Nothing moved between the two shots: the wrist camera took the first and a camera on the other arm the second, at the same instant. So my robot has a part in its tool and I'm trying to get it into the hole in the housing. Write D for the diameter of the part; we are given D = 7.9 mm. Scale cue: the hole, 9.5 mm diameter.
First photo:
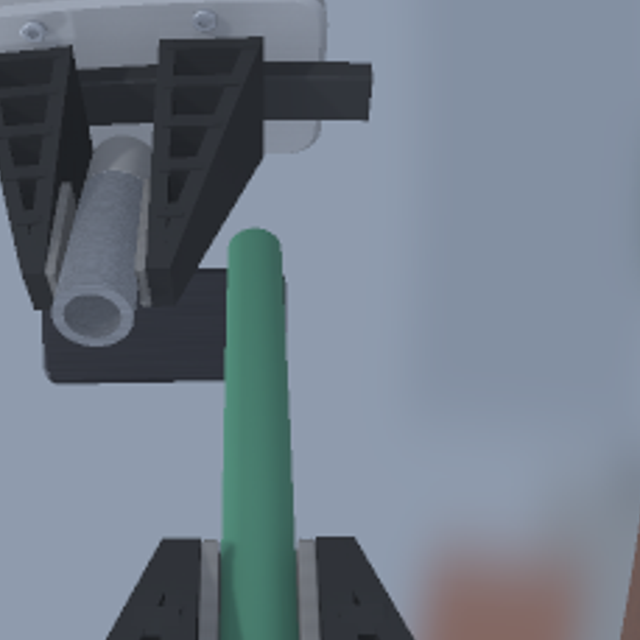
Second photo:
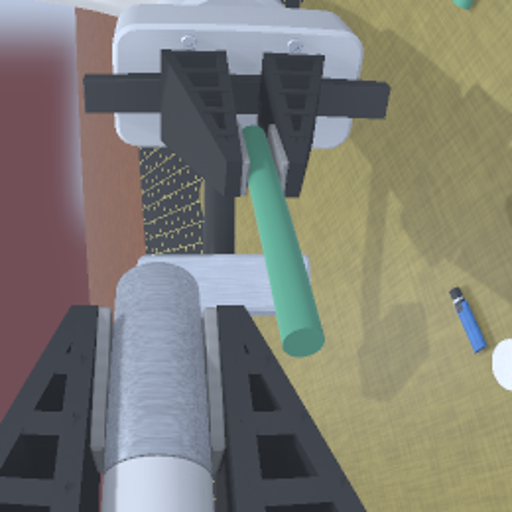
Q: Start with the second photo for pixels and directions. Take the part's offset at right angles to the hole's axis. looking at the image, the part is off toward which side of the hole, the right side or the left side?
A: the right side
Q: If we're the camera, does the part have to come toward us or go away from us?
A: toward us
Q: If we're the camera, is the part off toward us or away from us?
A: away from us
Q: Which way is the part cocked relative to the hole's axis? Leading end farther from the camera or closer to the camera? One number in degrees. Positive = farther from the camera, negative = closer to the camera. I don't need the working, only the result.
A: -1
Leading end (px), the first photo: [254, 249]
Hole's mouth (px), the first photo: [92, 316]
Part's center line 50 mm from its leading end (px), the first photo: [258, 531]
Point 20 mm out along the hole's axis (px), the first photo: [74, 408]
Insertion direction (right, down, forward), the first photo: [0.01, -0.79, 0.62]
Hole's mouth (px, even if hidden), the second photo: [157, 293]
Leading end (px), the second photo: [303, 343]
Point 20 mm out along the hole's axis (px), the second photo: [157, 219]
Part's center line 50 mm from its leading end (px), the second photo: [266, 190]
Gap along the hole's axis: 1 mm
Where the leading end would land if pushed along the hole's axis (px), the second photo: [304, 345]
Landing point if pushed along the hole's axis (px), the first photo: [254, 247]
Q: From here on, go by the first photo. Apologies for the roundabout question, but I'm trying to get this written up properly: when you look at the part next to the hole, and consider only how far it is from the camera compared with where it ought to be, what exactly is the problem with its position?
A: It's too close to the camera
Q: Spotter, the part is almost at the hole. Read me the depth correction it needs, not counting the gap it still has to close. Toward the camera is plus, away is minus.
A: -17 mm
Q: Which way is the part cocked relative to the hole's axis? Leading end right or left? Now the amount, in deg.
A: 0°
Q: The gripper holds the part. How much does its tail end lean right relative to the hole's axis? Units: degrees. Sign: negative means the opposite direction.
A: 0
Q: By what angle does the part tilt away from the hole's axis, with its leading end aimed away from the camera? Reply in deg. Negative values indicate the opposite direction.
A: 1
